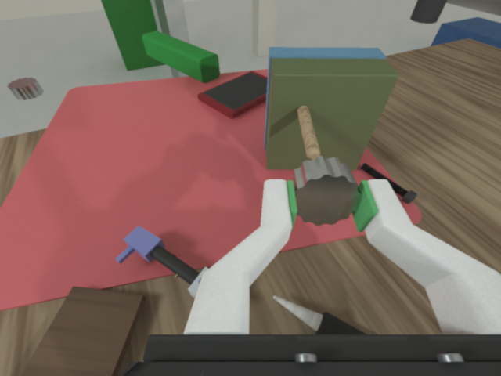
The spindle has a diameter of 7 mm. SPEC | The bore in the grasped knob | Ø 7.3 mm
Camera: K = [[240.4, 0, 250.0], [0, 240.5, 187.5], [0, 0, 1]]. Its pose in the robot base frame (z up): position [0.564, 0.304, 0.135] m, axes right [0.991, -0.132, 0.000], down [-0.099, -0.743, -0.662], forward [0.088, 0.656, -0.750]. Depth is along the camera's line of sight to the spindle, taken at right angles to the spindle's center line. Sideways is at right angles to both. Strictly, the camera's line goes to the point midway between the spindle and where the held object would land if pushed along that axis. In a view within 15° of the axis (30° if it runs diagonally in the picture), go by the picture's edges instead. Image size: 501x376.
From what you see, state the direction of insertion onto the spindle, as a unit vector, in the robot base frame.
[0.15, 0.99, 0.00]
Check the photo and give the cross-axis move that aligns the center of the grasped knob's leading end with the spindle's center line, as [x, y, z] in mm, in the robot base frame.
[1.1, -0.2, -2.7]
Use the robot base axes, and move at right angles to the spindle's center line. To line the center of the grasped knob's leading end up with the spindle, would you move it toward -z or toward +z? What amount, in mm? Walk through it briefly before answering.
Move to the right ≈ 0.1 mm, along [0.92, -0.14, 0.36]
Move further from the camera ≈ 2.9 mm, along [0.35, -0.05, -0.93]
z: 0.1 × 0.36 + 2.9 × -0.93 = -2.7 mm
So: -z, 2.7 mm
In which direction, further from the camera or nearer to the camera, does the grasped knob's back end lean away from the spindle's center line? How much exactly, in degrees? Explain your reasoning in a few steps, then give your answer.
Leading end at (320, 182)
10 mm back along its center line: (324, 197)
If it were straight, that would be at (324, 200)
The difference has a component of 2.7 px nearer to the camera
At about 1.48 px/mm, that's 2.7 / 1.48 = 1.8 mm
Its back end leans asin(1.8 / 10) = 10° that way, so its leading end points further from the camera
So: Nearer, 10°
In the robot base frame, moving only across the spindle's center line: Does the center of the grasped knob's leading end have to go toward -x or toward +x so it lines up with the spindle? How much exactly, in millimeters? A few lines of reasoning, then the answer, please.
Move to the right ≈ 0.1 mm, along [0.92, -0.14, 0.36]
Move further from the camera ≈ 2.9 mm, along [0.35, -0.05, -0.93]
x: 0.1 × 0.92 + 2.9 × 0.35 = 1.1 mm
So: +x, 1.1 mm
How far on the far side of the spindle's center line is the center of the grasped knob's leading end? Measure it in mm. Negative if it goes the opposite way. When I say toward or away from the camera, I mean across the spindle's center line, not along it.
-2.9
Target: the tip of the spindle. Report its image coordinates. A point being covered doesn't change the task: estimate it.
(314, 156)
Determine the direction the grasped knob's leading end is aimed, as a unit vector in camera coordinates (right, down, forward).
[0.05, -0.62, 0.78]
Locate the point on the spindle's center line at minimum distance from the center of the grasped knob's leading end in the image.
(321, 186)
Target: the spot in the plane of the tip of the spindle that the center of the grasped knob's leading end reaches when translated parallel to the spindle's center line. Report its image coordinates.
(312, 152)
